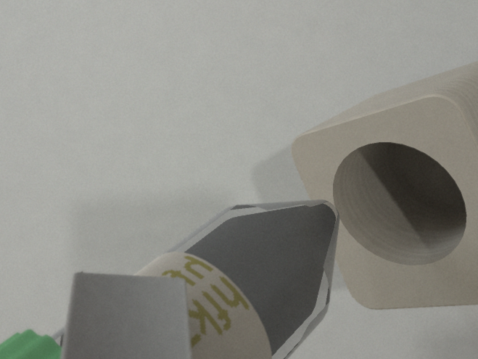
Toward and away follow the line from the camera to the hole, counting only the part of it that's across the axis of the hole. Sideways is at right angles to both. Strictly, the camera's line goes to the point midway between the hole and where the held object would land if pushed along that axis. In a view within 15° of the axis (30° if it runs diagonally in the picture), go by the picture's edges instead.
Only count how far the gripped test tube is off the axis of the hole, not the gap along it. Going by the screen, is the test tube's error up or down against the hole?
The error is up on the screen.
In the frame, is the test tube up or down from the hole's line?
It's up from the line in the frame.
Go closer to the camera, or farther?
Closer.
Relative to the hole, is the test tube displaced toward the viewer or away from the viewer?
Away from the viewer
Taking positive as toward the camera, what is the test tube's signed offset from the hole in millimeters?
-7.6 mm
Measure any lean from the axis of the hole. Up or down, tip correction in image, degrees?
Down 3°
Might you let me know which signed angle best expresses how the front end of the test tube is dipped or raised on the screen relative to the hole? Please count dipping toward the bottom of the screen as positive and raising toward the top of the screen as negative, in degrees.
-3°
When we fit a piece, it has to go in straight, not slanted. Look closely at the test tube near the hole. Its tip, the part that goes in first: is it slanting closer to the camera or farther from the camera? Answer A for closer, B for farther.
A
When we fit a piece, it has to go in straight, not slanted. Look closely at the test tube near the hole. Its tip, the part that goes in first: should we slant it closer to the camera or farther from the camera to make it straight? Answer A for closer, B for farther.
B
